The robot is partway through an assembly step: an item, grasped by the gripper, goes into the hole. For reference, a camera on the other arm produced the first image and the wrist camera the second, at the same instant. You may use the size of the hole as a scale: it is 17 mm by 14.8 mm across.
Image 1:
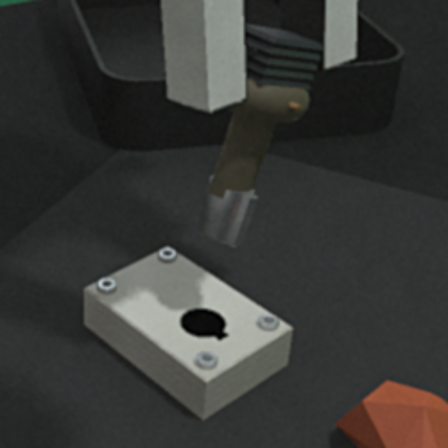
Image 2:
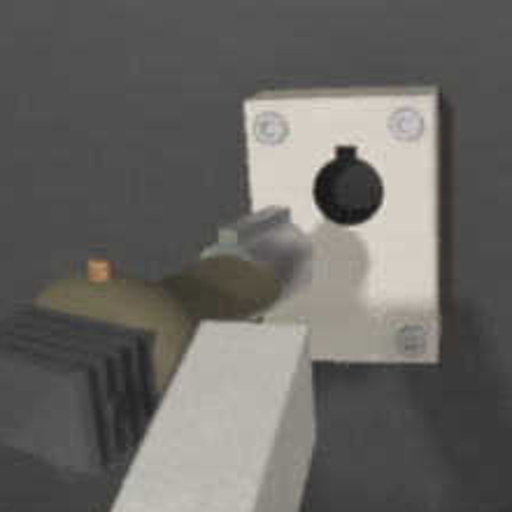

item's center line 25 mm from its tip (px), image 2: [199, 302]
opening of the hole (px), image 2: [347, 191]
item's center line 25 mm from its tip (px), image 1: [241, 159]

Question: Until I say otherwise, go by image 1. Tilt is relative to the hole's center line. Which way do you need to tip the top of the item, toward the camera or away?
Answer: toward

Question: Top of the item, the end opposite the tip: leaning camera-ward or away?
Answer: Away
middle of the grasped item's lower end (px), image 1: [215, 233]
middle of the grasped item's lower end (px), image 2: [283, 255]

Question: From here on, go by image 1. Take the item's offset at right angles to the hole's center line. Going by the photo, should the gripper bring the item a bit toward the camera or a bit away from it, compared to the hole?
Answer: A bit toward the camera, 8.7 mm.

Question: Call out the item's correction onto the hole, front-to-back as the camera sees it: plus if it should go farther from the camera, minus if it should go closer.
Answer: -8.7 mm

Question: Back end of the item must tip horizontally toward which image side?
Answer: Left
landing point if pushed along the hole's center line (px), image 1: [210, 306]
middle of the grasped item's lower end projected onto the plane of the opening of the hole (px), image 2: [311, 212]
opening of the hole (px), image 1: [202, 322]
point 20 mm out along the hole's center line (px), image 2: [332, 217]

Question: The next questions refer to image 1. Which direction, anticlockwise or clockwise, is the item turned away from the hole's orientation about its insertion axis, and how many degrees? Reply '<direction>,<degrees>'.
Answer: clockwise,3
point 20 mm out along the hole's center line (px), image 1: [206, 272]
